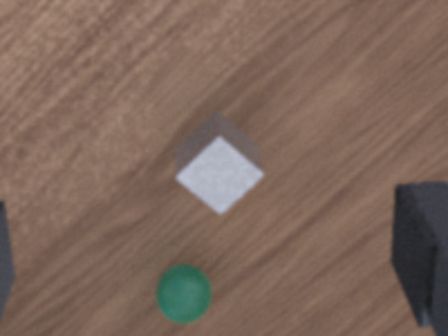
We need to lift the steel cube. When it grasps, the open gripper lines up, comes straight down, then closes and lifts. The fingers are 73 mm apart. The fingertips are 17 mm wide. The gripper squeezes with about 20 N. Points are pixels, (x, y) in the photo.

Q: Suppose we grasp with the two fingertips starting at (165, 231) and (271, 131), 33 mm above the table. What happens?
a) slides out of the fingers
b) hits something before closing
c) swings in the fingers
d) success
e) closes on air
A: e
